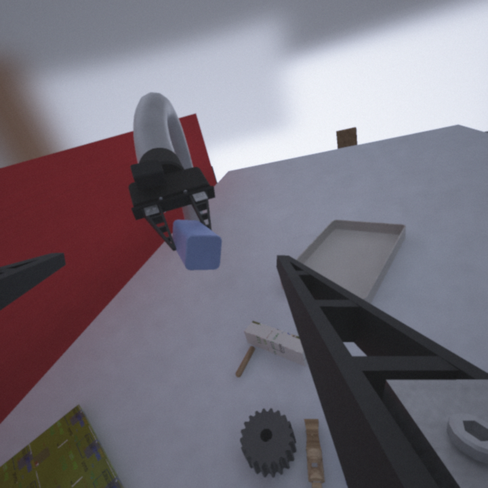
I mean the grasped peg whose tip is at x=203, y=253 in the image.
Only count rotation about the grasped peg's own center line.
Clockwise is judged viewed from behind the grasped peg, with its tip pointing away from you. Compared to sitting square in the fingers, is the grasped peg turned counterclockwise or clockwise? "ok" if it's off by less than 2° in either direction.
counterclockwise
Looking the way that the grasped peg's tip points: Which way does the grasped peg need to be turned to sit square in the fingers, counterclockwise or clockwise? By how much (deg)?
20° clockwise
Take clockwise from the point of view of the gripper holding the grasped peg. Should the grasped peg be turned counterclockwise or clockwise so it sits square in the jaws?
clockwise
